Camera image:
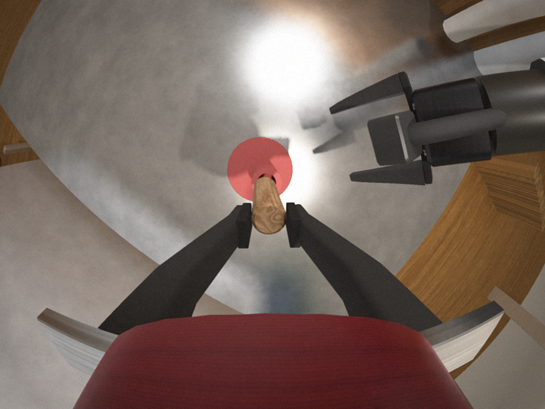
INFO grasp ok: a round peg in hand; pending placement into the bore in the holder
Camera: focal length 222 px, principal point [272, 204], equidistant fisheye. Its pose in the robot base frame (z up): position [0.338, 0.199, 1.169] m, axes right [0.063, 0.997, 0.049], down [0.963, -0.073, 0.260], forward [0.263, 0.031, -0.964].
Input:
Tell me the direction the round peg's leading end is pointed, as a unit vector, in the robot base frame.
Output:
[-0.04, -0.01, -1.00]
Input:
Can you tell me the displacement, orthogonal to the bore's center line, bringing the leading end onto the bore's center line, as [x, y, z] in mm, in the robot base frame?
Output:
[1.8, 2.5, 0.0]
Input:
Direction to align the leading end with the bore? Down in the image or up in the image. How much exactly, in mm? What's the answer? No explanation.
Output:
Down, 1.6 mm
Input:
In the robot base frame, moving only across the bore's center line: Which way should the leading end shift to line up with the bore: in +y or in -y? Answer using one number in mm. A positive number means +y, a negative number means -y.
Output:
2.5
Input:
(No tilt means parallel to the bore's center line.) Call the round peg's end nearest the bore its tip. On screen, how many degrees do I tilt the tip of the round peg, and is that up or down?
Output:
2°, down
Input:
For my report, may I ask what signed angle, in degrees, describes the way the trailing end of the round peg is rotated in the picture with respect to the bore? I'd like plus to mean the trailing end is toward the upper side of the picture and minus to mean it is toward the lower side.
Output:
-2°
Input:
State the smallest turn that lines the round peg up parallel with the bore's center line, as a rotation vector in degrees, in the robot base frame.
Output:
[1, -2, 0]
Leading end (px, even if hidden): [264, 187]
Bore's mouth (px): [266, 182]
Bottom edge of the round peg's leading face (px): [264, 196]
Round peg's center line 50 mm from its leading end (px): [266, 201]
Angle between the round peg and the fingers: 3°
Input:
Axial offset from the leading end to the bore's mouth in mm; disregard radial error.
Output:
Hard to tell when looking along the axis: probably 28 to 55 mm. A side view would settle it.
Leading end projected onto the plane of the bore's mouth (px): [264, 181]
